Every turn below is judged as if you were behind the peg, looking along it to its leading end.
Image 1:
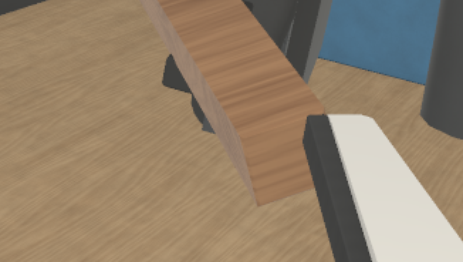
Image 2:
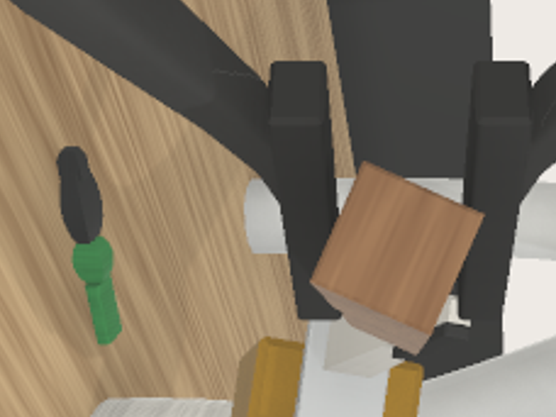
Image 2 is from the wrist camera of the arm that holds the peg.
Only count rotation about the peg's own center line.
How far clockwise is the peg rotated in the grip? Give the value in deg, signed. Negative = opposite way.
23.9
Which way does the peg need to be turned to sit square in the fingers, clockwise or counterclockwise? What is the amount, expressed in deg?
23.9° counterclockwise
